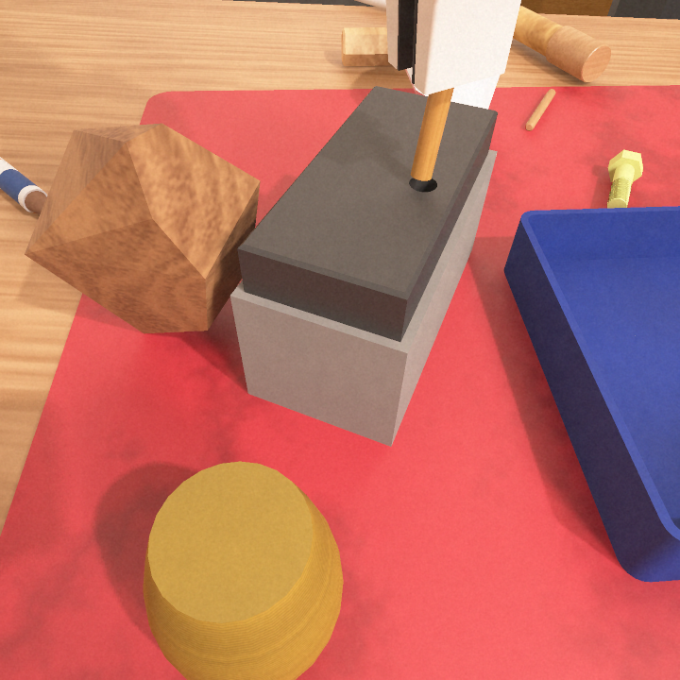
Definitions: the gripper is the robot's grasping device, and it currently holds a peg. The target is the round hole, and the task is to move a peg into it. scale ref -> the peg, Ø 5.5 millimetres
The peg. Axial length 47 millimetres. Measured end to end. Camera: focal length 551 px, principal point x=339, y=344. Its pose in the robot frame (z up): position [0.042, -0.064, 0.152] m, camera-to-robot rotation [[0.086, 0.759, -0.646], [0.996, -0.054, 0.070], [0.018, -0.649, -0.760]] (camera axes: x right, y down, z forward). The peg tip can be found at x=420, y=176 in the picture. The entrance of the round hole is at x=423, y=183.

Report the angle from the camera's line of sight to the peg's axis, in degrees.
67 deg
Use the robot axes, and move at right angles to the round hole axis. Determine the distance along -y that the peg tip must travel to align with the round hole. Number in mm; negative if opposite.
-1.0
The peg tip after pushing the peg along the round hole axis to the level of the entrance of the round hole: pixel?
x=419, y=184
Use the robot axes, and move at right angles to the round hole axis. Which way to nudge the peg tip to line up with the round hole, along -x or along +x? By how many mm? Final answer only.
-x, 0.4 mm
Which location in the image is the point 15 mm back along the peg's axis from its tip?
x=434, y=117
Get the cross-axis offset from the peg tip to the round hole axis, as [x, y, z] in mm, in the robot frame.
[-0.4, 1.0, 0.0]
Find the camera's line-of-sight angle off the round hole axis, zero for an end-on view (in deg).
57 deg
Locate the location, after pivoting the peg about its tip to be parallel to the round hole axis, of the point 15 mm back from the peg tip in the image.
x=429, y=120
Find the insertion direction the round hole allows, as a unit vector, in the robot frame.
[0.00, 0.00, -1.00]
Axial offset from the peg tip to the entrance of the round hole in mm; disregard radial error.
2.6 mm
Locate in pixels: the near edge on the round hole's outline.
x=422, y=191
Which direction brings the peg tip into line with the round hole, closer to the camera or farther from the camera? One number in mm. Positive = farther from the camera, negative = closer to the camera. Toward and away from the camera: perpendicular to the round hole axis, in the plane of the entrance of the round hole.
+0.6
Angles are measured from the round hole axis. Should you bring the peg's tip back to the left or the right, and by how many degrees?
The right, 5°
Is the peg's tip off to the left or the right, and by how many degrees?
The left, 5°
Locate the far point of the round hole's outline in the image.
x=424, y=176
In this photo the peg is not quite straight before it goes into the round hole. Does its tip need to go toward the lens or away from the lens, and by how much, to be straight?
Away from the lens, 9°
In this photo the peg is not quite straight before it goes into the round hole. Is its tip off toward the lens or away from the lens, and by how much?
Toward the lens, 9°
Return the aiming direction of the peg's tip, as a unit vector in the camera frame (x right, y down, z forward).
[-0.13, 0.75, 0.65]
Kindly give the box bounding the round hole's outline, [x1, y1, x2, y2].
[409, 175, 437, 192]
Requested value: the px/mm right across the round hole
3.8
